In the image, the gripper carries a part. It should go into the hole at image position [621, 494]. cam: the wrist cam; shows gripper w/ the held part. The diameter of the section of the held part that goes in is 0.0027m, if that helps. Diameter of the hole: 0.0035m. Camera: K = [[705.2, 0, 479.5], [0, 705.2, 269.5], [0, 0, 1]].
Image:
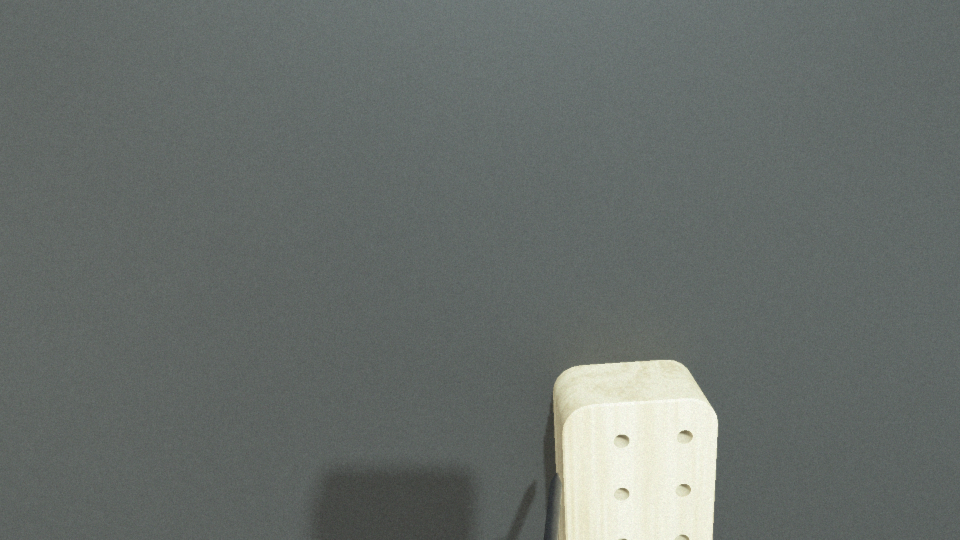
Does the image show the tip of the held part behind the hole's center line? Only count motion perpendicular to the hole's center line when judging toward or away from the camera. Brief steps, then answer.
Tip at [557, 473], hole at [621, 494]
Gap along the axis ≈ 2.9 mm
Pushed straight in, it lands at [555, 465]
Its miss has a component of 43.3 px toward the viewer
Scale that way ≈ 3.79 px/mm
Offset = 43.3 / 3.79 = 11.4 mm
Answer: No
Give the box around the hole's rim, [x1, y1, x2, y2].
[614, 487, 629, 500]
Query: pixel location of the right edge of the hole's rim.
[629, 492]
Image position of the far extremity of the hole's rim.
[623, 500]
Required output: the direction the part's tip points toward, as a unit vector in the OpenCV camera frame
[0.16, -0.36, 0.92]
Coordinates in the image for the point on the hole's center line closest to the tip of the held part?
[624, 502]
